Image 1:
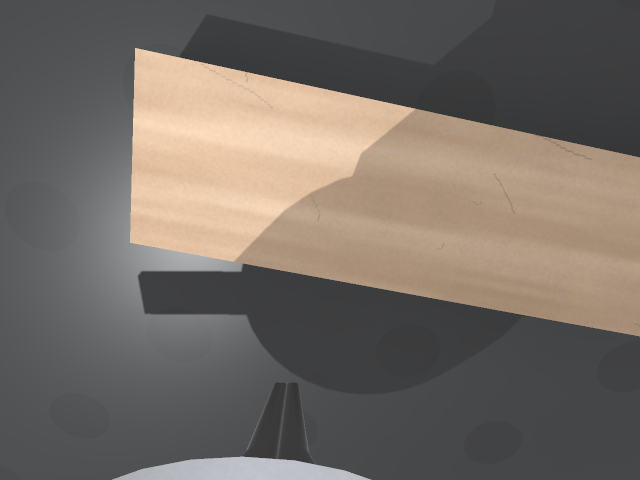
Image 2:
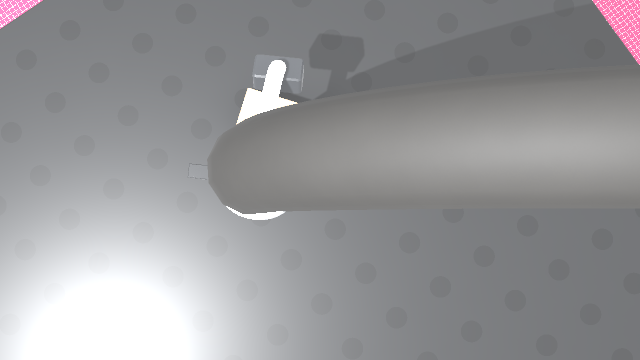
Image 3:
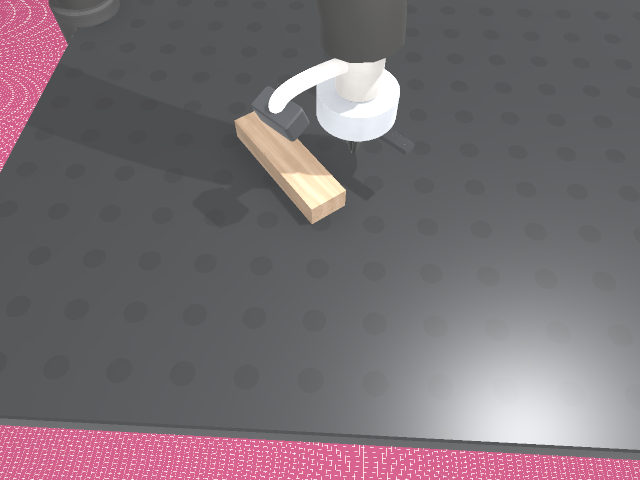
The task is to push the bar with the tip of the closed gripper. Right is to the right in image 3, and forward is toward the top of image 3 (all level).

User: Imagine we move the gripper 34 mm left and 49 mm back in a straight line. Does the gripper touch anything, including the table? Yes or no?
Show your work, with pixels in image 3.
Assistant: Path of the gripper's tip: [352, 151] to [321, 187]
Height above the table: 16 mm to 16 mm
After 40 mm, a finger hits the bar at [325, 163].
Answer: Yes
